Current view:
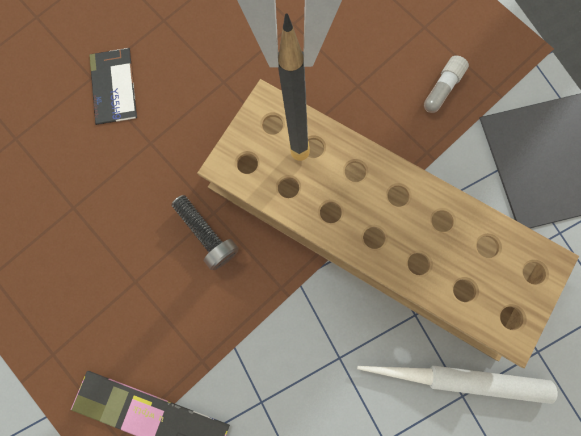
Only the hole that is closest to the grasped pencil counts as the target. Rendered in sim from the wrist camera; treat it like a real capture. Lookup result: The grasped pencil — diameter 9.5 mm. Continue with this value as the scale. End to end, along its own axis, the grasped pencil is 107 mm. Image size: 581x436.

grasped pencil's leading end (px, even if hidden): (300, 152)
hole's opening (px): (313, 147)
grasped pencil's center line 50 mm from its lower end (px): (295, 108)
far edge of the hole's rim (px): (314, 137)
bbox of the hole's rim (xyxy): [302, 137, 324, 157]
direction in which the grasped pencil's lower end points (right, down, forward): [0.06, 0.20, 0.98]
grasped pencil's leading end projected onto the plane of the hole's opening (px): (300, 154)
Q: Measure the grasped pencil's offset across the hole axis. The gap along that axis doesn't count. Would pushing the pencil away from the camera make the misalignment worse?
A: No
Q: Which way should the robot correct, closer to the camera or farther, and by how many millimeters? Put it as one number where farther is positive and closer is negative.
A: +4.3 mm
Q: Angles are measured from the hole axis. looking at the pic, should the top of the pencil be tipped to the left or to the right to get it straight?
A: right
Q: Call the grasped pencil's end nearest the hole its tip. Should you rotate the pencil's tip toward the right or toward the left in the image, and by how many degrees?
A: Toward the left, 2°
